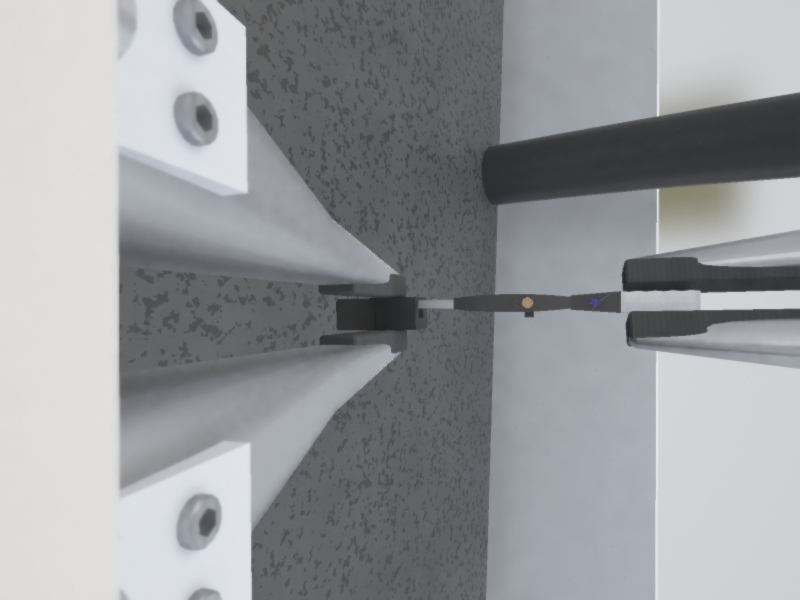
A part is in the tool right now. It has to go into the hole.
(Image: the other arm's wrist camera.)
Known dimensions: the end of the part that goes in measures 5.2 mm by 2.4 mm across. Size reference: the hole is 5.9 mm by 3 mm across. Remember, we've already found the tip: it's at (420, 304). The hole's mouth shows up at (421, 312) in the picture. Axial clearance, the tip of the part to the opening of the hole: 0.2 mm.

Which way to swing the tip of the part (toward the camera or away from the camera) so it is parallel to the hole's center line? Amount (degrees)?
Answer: 0°
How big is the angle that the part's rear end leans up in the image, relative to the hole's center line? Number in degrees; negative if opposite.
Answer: -1
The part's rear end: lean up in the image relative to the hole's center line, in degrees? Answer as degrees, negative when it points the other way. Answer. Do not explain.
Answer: -1
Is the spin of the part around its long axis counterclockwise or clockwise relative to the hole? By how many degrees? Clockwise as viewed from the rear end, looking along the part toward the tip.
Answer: 1° clockwise
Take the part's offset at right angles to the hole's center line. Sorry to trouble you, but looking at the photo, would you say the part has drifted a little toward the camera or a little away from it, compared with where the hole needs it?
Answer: toward
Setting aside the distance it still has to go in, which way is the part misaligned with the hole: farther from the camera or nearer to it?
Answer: Nearer
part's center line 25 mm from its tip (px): (511, 303)
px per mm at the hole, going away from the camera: 0.9
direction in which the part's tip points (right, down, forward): [-0.95, 0.01, 0.31]
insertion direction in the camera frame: [-0.95, 0.03, 0.31]
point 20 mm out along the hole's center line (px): (492, 311)
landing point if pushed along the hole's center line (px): (419, 304)
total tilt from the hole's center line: 1°
